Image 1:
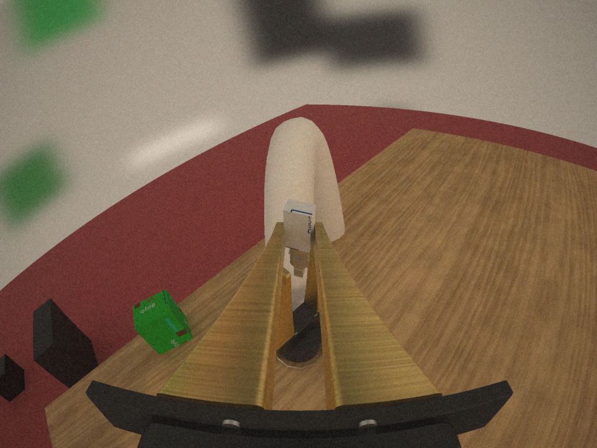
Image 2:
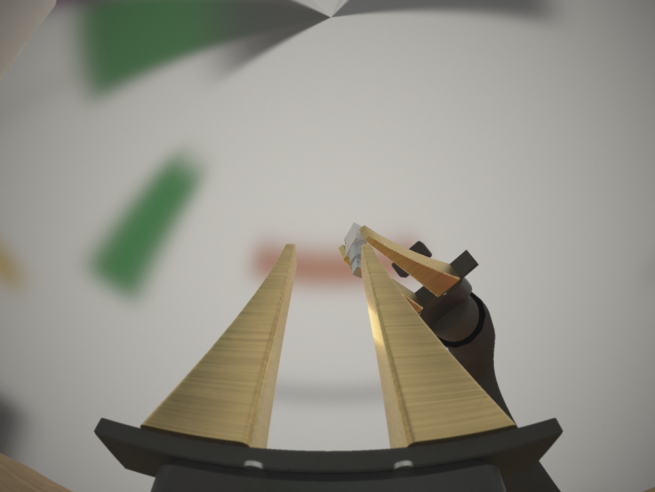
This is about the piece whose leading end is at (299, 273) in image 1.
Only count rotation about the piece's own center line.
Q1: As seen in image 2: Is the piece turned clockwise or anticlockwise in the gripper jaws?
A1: anticlockwise

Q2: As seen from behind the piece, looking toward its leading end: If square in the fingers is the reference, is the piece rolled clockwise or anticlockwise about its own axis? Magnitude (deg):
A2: 17° clockwise
